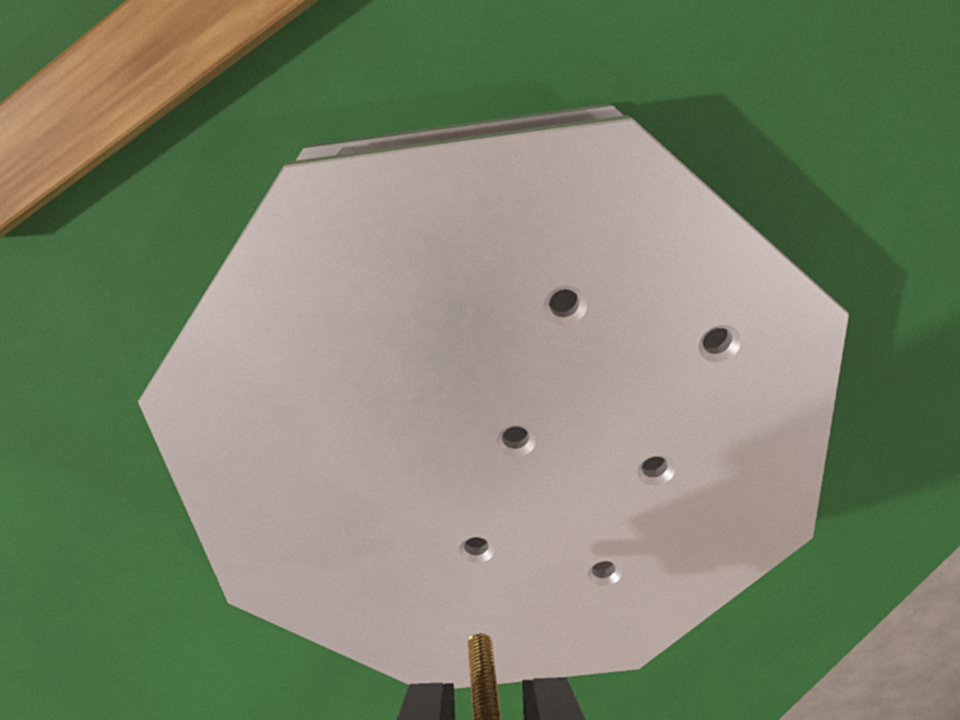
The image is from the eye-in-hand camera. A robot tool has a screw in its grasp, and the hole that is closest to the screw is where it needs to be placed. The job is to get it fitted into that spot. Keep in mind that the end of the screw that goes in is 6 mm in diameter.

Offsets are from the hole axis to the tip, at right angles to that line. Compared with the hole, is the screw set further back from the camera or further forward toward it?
Further forward
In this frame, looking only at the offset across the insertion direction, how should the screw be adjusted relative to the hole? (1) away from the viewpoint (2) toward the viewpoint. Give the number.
1
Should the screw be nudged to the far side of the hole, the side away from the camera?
Yes
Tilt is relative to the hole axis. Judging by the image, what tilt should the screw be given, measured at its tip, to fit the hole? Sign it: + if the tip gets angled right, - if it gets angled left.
3°
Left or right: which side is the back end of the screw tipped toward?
Right
